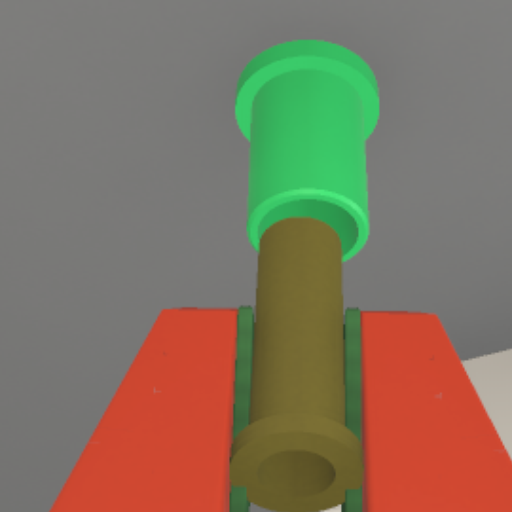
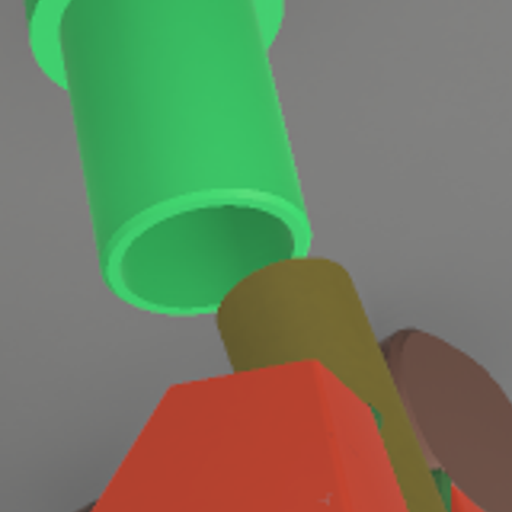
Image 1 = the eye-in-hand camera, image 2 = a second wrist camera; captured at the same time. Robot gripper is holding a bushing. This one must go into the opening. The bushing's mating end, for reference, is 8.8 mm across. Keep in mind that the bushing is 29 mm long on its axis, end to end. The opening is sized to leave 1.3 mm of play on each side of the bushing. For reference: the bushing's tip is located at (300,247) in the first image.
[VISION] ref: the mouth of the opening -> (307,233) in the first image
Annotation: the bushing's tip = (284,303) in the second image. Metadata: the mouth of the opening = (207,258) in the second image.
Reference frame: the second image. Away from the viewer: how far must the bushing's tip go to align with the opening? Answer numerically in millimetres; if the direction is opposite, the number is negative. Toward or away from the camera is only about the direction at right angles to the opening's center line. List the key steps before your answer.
The second image: tip at (284,303), opening at (207,258)
The first image: tip at (300,247), opening at (307,233)
Let g be the gap along the axis, d the offset away from the second image's camera, and s the offset to the right in the second image
s ≈ 4.1 mm
In the second image it looks 3.7 mm out along the axis: 0.83 g + 0.56 d - 0.01 s = 3.7
In the first image it looks -0.8 mm across the axis (right is positive): 0.93 d + 0.38 s = -0.8
Solving: g = 6.2 mm, d = -2.5 mm
Answer: 2.5
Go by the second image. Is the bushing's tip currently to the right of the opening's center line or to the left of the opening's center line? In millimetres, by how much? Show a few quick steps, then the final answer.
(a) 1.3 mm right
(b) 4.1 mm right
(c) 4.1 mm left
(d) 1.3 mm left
Tip at (284,303), opening at (207,258)
Gap along the axis ≈ 6.2 mm
Pushed straight in, it lands at (265,222)
Its miss has a component of 64.4 px to the right
Scale that way ≈ 15.62 px/mm
Offset = 64.4 / 15.62 = 4.1 mm
Answer: b
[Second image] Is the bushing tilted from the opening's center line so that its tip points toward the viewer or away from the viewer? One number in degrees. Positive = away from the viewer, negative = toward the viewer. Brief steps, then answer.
If it were straight, the bushing would be seen about 58° from end-on
It's seen about 55° from end-on
Its rear end leans 58 - 55 = 3° toward the viewer, so its tip points away from the viewer
Answer: 3
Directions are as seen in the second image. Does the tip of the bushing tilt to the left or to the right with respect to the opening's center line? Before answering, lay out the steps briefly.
Tip at (284,303)
10 mm back along its center line: (334,433)
If it were straight, that would be at (317,442)
The difference has a component of 18.4 px to the right
At about 16.88 px/mm, that's 18.4 / 16.88 = 1.1 mm
Its rear end leans asin(1.1 / 10) = 6° that way, so its tip points to the left
Answer: left
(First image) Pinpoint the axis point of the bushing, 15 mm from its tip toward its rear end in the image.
(298,352)
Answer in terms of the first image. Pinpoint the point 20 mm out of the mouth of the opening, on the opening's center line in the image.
(308,381)
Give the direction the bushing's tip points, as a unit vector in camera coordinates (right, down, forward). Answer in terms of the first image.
[0.02, -0.68, 0.73]
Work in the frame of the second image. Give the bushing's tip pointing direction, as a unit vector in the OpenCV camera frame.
[-0.30, -0.78, 0.55]
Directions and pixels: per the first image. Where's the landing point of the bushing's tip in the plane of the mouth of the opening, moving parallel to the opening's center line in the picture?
(300,204)
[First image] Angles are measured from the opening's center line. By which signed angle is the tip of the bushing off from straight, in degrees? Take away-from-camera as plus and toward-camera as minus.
+7°
